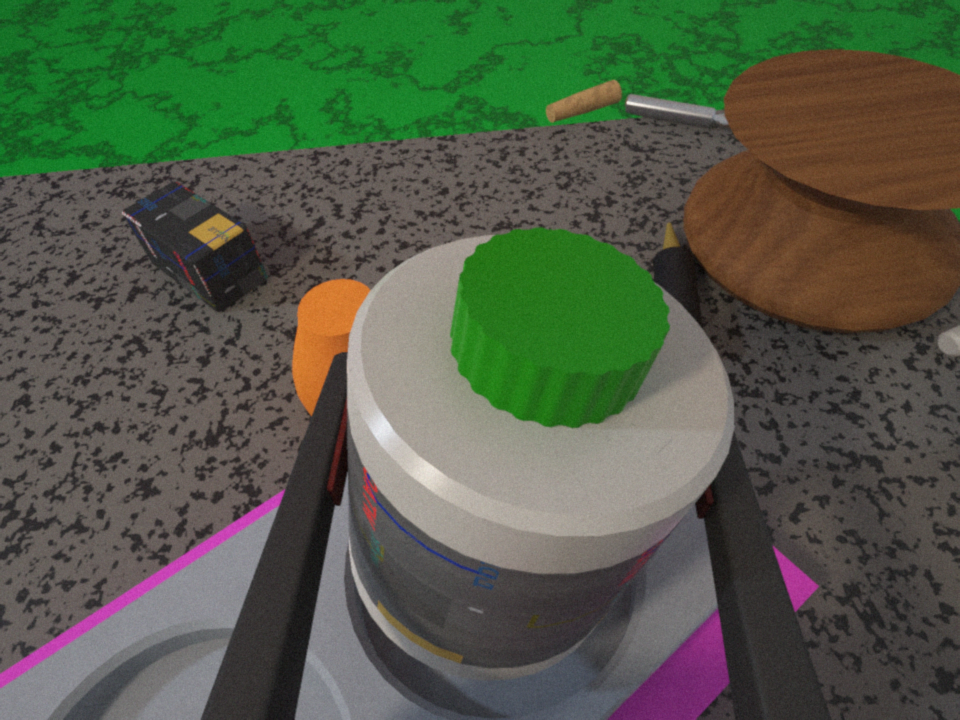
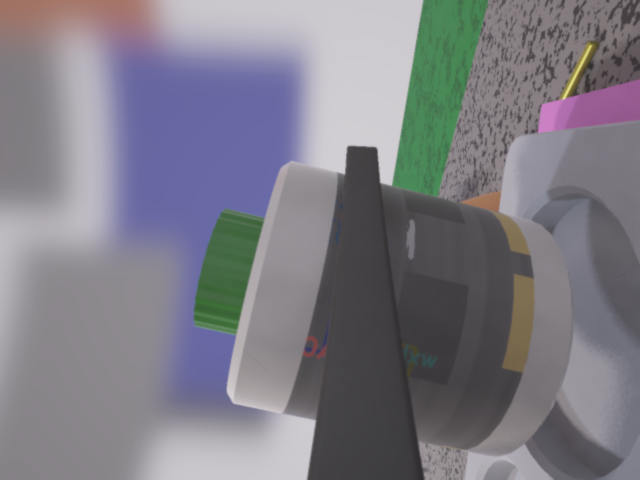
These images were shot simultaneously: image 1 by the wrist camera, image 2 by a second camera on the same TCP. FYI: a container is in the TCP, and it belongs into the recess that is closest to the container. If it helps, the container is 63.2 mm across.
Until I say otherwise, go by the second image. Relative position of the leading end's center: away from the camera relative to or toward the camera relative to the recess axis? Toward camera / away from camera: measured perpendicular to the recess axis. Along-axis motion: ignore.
away
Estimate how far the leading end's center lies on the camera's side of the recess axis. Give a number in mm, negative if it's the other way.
-1
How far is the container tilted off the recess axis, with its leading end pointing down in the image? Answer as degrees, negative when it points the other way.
+8.8
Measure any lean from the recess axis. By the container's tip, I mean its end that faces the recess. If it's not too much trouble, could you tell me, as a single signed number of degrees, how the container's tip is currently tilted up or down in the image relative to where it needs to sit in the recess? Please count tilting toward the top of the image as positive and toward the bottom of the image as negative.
-8.8°
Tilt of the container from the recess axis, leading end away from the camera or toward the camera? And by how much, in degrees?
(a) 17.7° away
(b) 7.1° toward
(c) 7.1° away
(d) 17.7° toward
c
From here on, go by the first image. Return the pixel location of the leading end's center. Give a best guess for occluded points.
(482, 540)
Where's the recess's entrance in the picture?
(493, 555)
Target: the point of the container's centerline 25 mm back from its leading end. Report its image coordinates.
(500, 487)
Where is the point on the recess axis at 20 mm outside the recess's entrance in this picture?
(492, 523)
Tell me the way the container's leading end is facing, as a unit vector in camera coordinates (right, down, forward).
[-0.14, 0.67, 0.73]
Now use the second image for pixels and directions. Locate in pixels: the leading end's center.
(501, 332)
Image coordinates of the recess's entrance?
(550, 327)
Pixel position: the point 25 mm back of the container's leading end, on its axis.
(414, 312)
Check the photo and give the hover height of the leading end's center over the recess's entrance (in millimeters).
13 mm
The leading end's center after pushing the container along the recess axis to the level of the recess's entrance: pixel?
(547, 335)
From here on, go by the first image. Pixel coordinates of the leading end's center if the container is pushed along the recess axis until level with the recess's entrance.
(484, 560)
